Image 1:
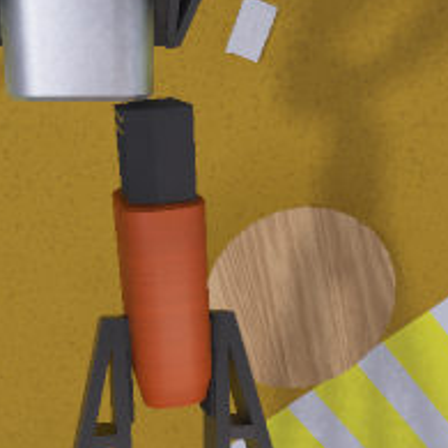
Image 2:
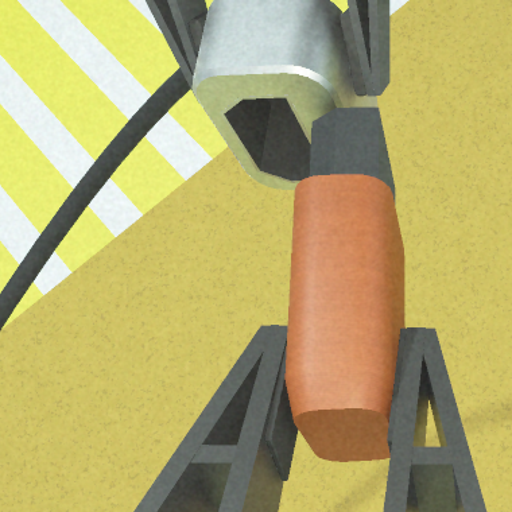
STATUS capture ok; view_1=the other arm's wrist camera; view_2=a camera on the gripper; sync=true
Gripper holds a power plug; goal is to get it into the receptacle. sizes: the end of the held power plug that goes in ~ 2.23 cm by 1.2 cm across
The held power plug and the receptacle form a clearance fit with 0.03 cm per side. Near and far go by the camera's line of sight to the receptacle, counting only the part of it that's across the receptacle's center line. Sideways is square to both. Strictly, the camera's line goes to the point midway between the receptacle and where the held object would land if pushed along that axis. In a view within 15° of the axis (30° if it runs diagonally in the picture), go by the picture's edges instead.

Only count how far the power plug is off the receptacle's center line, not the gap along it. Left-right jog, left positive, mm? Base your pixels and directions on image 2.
13.8 mm
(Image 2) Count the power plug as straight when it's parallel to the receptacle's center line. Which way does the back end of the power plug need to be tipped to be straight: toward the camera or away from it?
The back end needs to be tipped away from the camera.
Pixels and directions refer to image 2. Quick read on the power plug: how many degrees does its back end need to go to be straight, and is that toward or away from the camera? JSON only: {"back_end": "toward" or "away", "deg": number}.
{"back_end": "away", "deg": 2}
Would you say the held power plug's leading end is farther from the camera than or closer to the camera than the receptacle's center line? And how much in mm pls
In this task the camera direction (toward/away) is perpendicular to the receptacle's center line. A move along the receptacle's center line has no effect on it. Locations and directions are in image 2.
closer, 5.2 mm
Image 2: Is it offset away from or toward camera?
Toward
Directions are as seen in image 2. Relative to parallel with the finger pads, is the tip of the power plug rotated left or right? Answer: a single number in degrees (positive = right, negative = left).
-4
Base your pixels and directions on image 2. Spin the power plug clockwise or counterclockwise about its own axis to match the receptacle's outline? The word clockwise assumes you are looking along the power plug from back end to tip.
counterclockwise
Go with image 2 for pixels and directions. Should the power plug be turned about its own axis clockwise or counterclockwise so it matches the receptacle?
counterclockwise
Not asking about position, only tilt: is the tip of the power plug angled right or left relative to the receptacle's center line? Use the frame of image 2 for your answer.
left
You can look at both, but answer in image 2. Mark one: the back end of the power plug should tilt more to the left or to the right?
left
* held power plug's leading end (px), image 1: (149, 103)
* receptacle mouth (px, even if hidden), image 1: (69, 94)
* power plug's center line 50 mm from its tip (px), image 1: (167, 357)
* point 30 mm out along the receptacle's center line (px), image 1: (76, 260)
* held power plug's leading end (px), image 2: (354, 149)
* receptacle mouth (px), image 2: (275, 142)
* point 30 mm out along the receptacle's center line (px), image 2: (252, 284)
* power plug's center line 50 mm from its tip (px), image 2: (349, 398)
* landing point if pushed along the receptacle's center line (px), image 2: (355, 142)
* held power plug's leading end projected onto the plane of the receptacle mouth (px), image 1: (149, 94)
